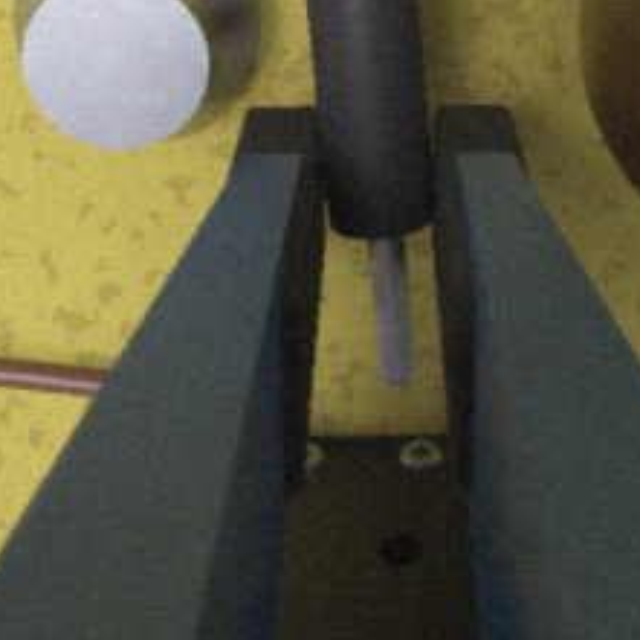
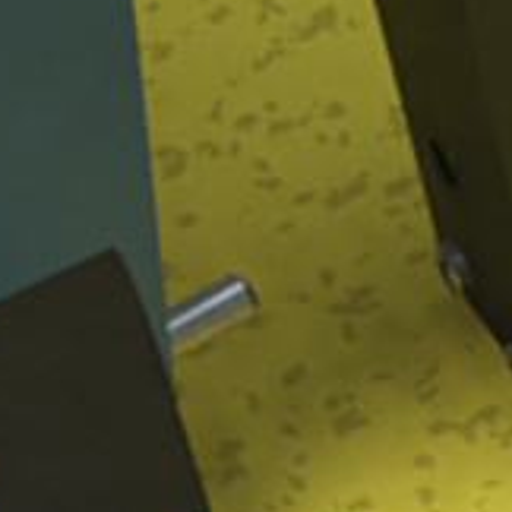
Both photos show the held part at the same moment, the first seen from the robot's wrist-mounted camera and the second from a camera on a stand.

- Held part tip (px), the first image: x=397, y=378
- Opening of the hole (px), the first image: x=400, y=550
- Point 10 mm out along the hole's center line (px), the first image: x=400, y=467
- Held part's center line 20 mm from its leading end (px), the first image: x=381, y=198
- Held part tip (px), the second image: x=249, y=289
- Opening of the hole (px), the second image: x=443, y=163
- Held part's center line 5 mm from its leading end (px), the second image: x=195, y=321
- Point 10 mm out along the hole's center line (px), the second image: x=332, y=216
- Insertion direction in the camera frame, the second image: [0.84, -0.41, 0.34]
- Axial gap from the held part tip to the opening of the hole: 18.2 mm
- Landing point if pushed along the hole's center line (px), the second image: x=452, y=192
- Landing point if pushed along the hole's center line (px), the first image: x=397, y=529
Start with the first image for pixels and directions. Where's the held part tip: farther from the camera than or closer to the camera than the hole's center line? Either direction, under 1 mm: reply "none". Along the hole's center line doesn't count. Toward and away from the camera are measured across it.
Farther
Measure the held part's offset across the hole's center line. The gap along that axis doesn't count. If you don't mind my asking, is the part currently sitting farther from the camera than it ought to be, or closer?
farther
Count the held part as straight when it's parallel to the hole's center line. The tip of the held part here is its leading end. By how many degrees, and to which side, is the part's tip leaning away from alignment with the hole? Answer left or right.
5.1 degrees, right
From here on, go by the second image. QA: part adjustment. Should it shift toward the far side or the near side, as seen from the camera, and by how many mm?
Near side, 2.2 mm
